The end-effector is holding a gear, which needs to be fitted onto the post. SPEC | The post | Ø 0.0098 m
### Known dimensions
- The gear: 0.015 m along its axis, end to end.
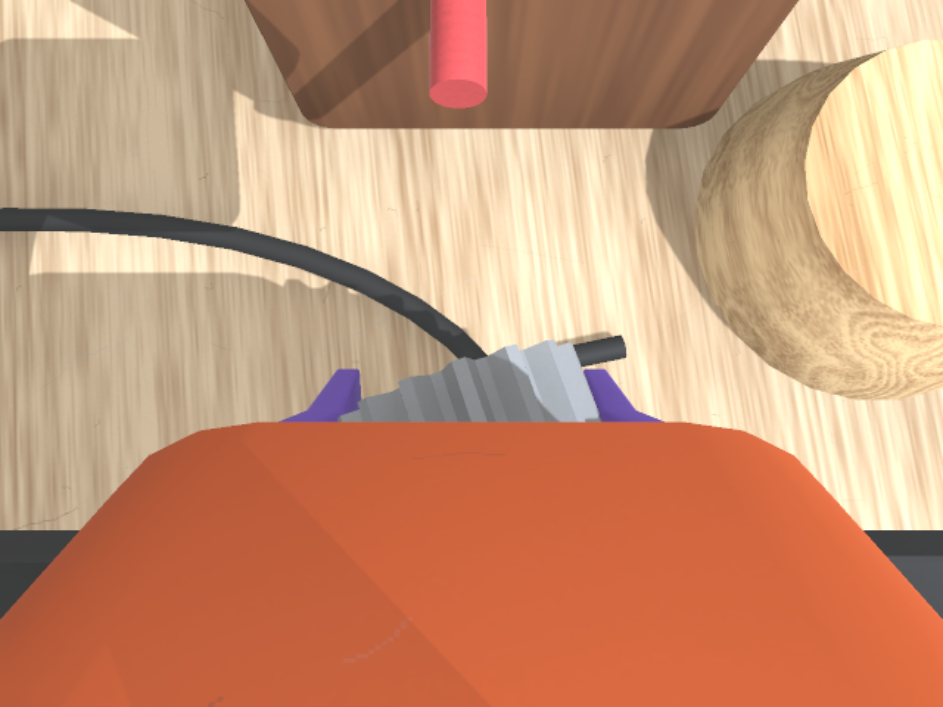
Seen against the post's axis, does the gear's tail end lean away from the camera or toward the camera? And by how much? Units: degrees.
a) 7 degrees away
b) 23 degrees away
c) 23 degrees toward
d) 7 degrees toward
d
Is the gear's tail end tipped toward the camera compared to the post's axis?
yes
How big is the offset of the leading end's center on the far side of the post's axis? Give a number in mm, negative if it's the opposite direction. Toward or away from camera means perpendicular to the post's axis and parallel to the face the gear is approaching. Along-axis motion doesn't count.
16
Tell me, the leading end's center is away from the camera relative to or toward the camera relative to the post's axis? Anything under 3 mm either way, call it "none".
away
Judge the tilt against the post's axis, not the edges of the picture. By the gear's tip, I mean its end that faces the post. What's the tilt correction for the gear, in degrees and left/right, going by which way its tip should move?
18° right
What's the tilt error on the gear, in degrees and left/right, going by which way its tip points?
18° left
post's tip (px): [458, 94]
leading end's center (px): [456, 389]
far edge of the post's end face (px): [458, 108]
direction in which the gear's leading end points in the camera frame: [-0.32, -0.92, 0.23]
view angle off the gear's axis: 79 degrees
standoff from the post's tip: 49 mm
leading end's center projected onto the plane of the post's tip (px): [457, 135]
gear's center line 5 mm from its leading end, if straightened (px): [456, 417]
